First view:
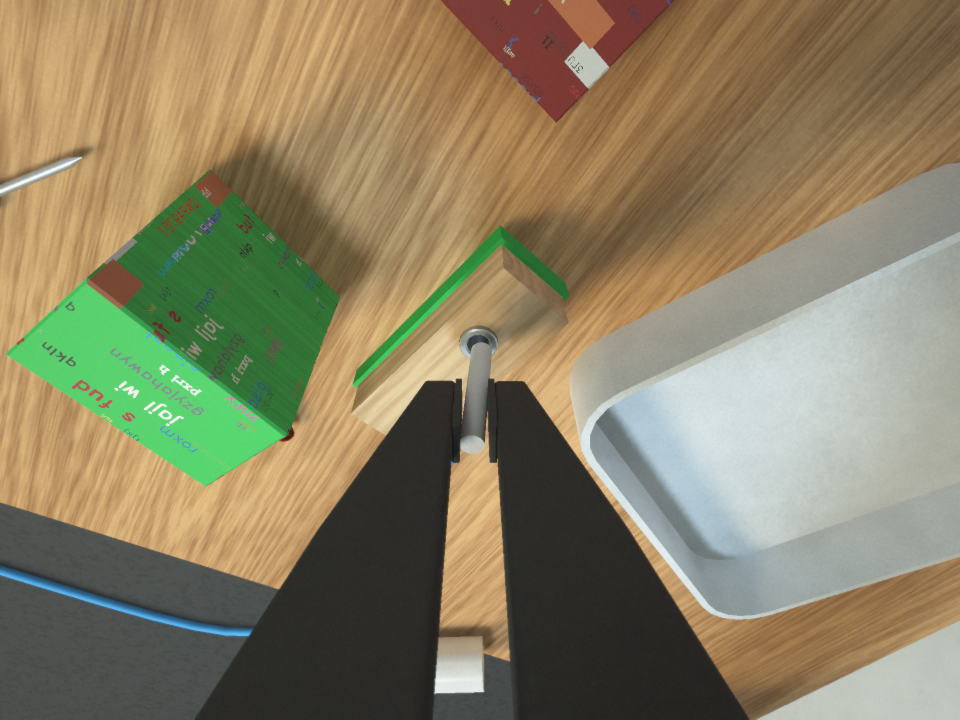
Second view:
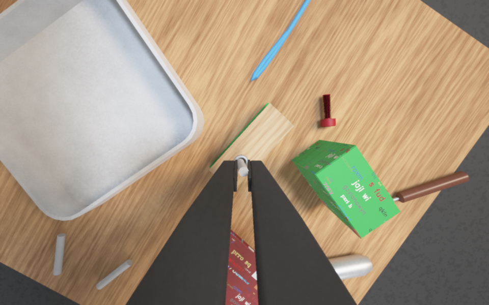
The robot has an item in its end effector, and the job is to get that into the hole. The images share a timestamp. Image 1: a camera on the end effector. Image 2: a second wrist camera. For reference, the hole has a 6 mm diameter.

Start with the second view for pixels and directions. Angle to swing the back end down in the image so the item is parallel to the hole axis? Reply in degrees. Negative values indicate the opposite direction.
0

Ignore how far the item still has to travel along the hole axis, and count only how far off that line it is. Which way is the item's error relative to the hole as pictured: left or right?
Left

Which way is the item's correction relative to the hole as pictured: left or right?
Right

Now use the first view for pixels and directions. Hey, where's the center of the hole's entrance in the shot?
(478, 345)

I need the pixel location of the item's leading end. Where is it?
(481, 351)

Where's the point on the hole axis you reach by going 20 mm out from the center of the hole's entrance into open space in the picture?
(478, 394)

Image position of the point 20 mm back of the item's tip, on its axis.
(476, 400)

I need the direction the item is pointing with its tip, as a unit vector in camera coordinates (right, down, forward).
[0.06, -0.59, 0.80]

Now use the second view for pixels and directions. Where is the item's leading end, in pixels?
(240, 162)

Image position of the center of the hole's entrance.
(241, 162)

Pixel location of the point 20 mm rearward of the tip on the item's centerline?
(242, 167)

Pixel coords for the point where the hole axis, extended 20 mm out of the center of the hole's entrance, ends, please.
(241, 167)

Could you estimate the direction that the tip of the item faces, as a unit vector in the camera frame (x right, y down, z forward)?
[-0.08, -0.10, 0.99]

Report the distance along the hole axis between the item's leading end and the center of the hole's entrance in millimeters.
2.2 mm

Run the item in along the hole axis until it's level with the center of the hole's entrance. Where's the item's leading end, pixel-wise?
(240, 162)

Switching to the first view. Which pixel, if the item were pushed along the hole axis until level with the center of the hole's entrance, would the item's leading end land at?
(481, 346)
